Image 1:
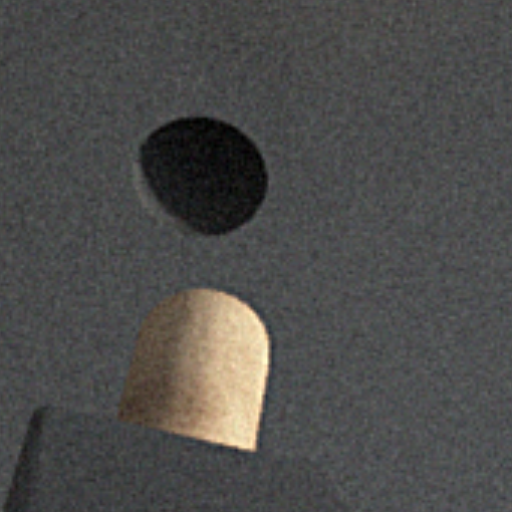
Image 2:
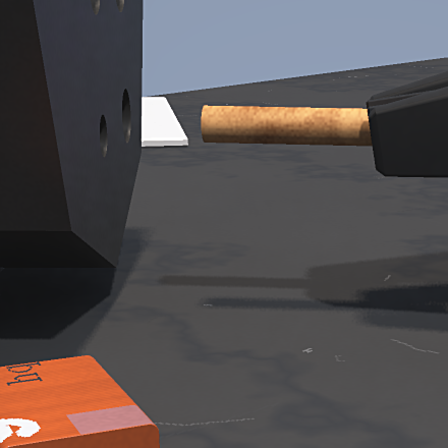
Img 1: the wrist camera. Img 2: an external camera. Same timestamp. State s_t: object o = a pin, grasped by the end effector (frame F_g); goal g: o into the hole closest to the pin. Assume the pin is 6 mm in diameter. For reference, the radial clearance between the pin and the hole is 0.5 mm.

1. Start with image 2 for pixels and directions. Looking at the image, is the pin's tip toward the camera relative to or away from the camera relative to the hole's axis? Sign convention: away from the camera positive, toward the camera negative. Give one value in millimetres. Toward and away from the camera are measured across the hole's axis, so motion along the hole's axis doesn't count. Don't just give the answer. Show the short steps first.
Image 2: tip at (204, 124), hole at (103, 135)
Image 1: tip at (202, 349), hole at (200, 177)
Let g be the gap along the axis, d the offset away from image 2's camera, and s the offset downward in image 2
s ≈ -2.0 mm
In image 2 it looks 16.3 mm out along the axis: 0.98 g + 0.18 d = 16.3
In image 1 it looks 7.5 mm out along the axis: 0.46 g + 0.87 d - 0.18 s = 7.5
Solving: g = 16.8 mm, d = -0.7 mm
Final answer: -0.7
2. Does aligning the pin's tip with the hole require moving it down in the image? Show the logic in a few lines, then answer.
Tip at (204, 124), hole at (103, 135)
Gap along the axis ≈ 16.7 mm
Pushed straight in, it lands at (102, 123)
Its miss has a component of 12.2 px up in the image
Scale that way ≈ 6.21 px/mm
Offset = 12.2 / 6.21 = 2.0 mm
Final answer: Yes
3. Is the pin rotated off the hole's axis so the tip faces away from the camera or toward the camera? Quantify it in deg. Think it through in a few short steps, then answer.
If it were straight, the pin would be seen about 84° from end-on
It's seen about 79° from end-on
Its rear end leans 84 - 79 = 5° toward the camera, so its tip points away from the camera
Final answer: Away, 5°
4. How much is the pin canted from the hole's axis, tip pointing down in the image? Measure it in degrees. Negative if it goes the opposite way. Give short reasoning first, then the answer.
Tip at (204, 124)
20 mm back along its center line: (326, 126)
If it were straight, that would be at (326, 124)
The difference has a component of 2.1 px down in the image
At about 6.23 px/mm, that's 2.1 / 6.23 = 0.3 mm
Its rear end leans asin(0.3 / 20) = 1° that way, so its tip points up in the image
Final answer: -1
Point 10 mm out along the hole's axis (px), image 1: (176, 270)
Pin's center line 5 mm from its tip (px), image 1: (192, 399)
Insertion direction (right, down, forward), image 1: [0.15, -0.46, 0.88]
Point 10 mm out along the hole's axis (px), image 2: (164, 136)
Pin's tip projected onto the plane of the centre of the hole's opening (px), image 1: (239, 184)
